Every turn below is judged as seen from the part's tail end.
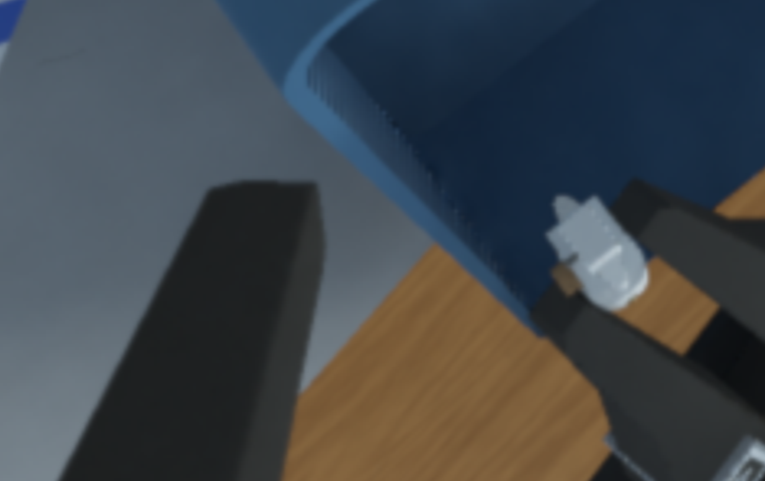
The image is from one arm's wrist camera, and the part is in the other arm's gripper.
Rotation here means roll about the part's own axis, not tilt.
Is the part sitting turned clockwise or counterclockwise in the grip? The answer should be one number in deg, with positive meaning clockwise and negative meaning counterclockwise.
-14
